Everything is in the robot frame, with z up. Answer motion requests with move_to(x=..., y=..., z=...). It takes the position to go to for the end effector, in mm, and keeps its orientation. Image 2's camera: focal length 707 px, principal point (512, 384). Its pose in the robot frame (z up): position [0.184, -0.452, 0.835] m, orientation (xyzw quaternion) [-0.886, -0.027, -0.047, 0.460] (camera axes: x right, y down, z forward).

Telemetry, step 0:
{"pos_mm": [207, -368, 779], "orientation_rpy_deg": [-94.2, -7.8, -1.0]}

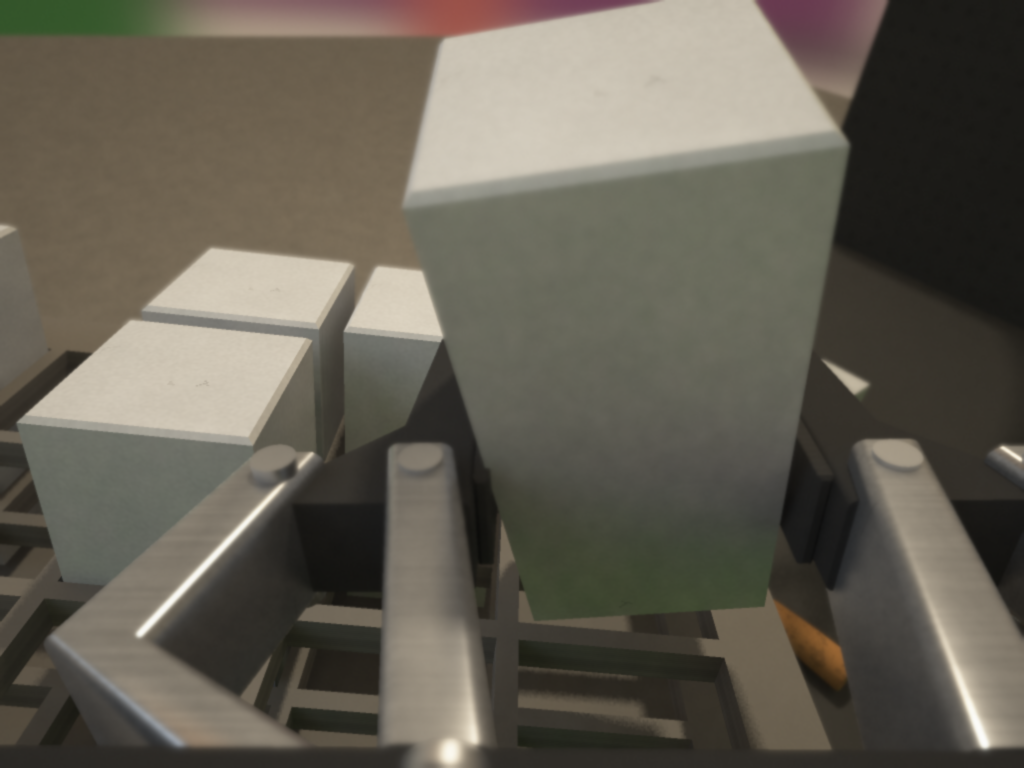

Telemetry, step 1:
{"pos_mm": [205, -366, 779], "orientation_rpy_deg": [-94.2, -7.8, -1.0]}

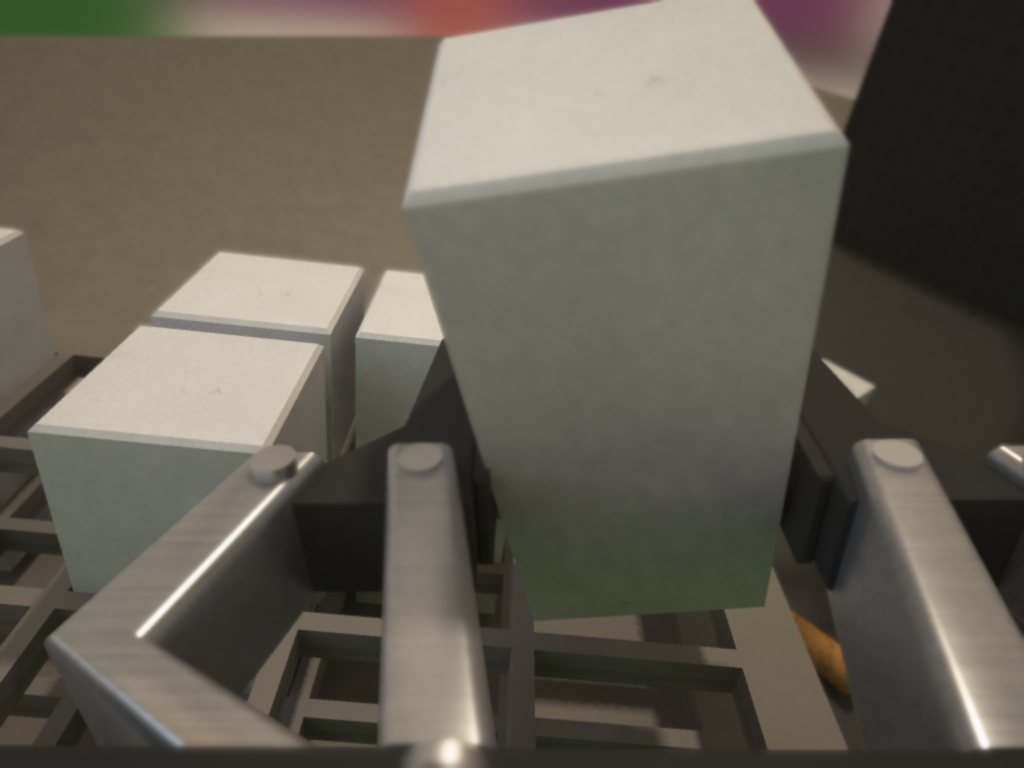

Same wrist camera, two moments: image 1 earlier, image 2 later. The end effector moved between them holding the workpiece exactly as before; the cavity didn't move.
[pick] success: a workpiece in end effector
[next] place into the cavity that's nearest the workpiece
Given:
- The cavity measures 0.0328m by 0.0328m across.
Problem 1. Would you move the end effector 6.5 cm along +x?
move_to(x=270, y=-366, z=779)
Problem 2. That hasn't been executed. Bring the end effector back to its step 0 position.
move_to(x=207, y=-368, z=779)
